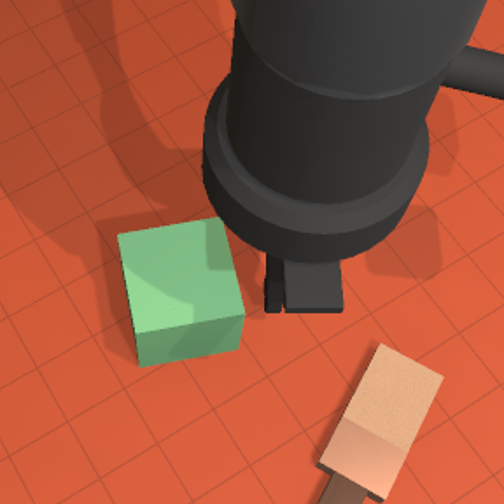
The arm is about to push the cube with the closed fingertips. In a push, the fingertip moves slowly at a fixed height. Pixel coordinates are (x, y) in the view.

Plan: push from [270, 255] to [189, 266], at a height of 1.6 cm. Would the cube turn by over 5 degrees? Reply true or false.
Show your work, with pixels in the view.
In the view, it goes mostly left.
The center of mass is at [179, 293]. Projected to the push's height, it's at [179, 301].
The push's line passes above the center of mass.
Pushing left, above the center of mass, turns it counterclockwise.
Answer: true
